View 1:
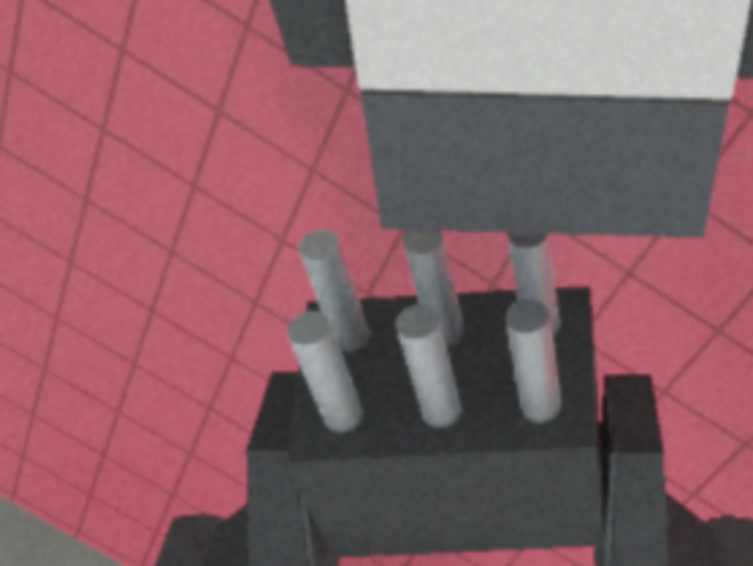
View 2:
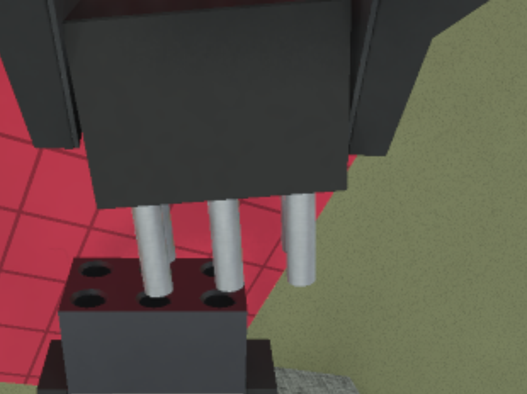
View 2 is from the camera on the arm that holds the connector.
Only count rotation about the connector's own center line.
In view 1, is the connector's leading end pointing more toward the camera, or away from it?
toward
